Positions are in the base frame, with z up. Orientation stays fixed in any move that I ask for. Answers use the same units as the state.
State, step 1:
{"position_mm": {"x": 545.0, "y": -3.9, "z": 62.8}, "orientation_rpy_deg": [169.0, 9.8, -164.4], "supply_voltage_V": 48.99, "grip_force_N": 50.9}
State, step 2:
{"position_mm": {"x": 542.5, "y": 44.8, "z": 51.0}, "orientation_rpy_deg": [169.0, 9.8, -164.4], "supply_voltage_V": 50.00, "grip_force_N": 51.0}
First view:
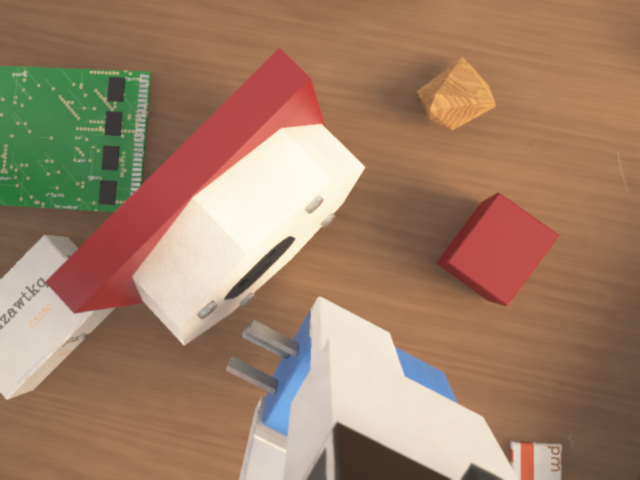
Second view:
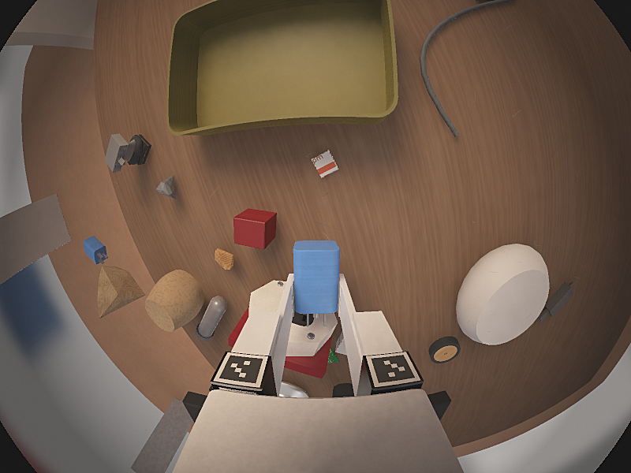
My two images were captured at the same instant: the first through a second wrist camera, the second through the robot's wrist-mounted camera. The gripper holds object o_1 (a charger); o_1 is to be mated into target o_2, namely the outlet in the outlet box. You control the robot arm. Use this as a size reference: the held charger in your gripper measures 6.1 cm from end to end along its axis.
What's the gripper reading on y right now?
44.8 mm
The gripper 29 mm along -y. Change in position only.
{"x": 0.0, "y": -29.0, "z": 0.0}
